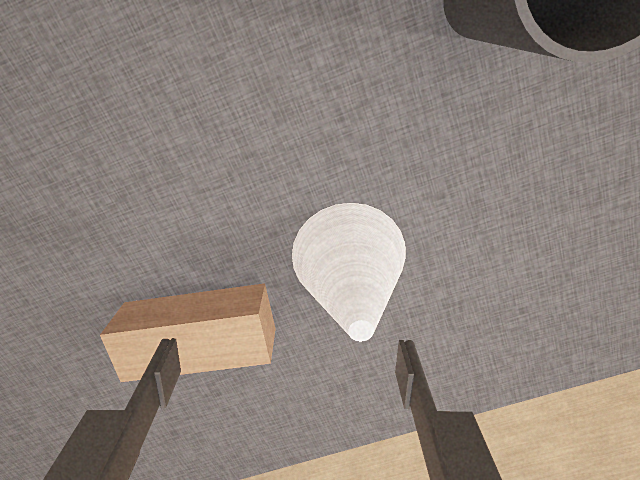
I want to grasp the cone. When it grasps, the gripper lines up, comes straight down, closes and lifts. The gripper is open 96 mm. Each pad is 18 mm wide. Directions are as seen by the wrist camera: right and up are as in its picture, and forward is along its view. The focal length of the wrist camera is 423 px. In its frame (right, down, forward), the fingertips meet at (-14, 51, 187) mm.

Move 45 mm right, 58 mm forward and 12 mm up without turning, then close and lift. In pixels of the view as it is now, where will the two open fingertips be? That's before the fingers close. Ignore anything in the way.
(289, 306) and (455, 307)

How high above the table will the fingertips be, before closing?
64 mm

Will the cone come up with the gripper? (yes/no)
yes
